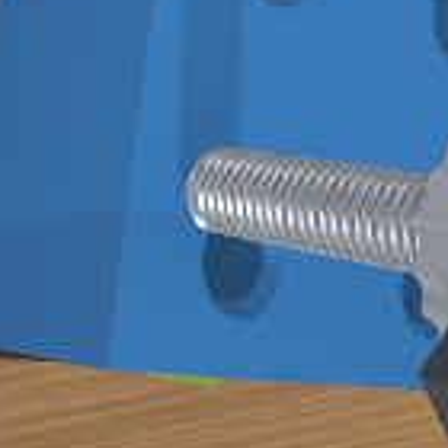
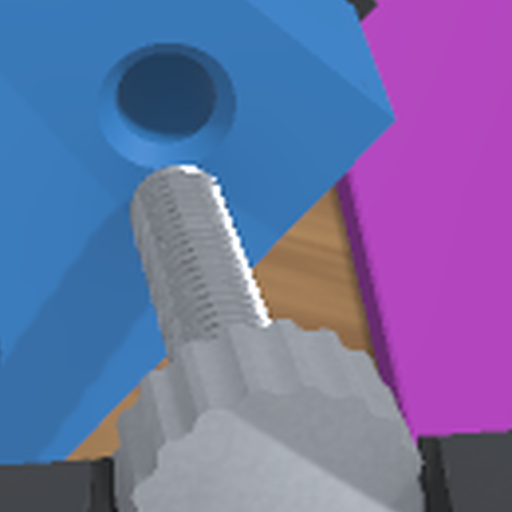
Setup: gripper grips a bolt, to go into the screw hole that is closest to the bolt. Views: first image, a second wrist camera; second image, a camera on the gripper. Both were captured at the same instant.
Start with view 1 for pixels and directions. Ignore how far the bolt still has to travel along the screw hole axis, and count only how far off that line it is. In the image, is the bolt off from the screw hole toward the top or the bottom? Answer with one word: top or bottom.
top
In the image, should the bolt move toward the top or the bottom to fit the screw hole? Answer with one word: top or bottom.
bottom
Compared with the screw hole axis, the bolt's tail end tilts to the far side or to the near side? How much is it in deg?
near side, 5°
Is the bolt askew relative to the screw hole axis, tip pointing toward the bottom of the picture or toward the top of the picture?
up
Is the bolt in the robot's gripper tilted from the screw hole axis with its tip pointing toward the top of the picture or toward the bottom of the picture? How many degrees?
up, 4°
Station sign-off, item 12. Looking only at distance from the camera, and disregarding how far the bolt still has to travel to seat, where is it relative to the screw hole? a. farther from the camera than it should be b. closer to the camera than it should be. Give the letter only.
b
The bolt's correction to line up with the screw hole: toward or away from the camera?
Away
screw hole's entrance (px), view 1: [245, 259]
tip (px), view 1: [217, 189]
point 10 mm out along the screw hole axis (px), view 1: [309, 266]
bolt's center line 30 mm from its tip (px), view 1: [415, 222]
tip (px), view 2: [175, 205]
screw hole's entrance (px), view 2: [166, 106]
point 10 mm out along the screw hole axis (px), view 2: [171, 153]
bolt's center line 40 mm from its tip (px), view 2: [253, 442]
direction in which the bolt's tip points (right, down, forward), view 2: [-0.20, -0.30, 0.93]
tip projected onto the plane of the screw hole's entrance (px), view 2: [174, 198]
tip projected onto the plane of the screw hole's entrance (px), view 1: [207, 188]
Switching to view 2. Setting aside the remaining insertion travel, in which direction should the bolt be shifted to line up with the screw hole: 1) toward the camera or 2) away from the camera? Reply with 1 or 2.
1
